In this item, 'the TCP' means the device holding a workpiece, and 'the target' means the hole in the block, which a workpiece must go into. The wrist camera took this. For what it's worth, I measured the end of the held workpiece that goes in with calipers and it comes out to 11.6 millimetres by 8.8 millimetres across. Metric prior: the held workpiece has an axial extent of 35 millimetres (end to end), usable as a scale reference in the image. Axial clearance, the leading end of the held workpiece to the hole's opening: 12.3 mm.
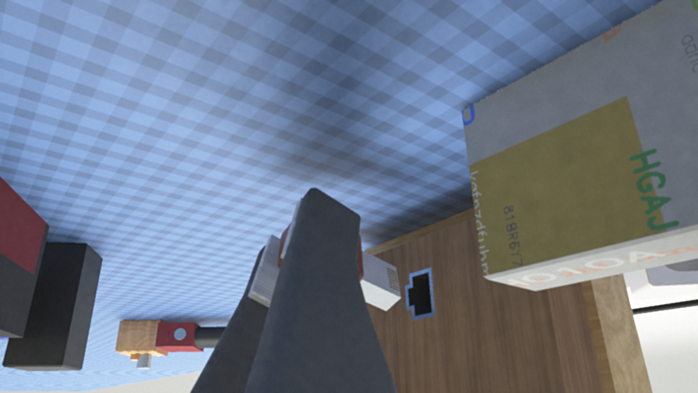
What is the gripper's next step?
Swing the workpiece's tail end 13.5 deg down in the image and 9.5 deg closer to the camera, pivoting on its tip. Roll it 24.0 deg clockwise, as seen from its tail end. Then push it straight in.
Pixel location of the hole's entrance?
(421, 294)
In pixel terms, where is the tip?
(391, 288)
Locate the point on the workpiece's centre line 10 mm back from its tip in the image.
(364, 275)
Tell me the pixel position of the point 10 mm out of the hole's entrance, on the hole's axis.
(397, 290)
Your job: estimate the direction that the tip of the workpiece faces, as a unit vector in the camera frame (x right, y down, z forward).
[0.82, 0.44, 0.37]
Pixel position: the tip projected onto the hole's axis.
(391, 289)
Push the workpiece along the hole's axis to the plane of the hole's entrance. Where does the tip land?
(421, 293)
